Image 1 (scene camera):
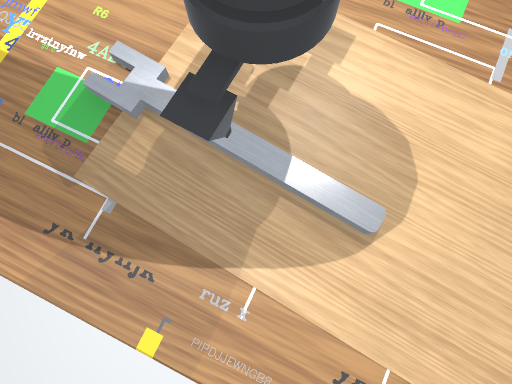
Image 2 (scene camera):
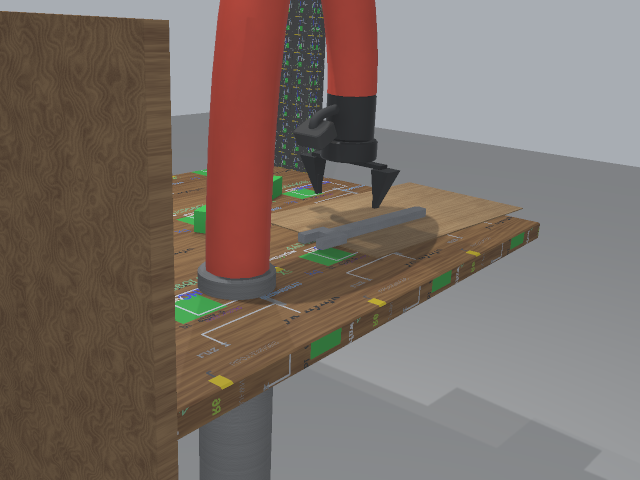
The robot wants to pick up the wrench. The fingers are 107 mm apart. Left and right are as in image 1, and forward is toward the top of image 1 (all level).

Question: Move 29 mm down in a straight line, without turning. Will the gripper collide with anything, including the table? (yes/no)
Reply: yes
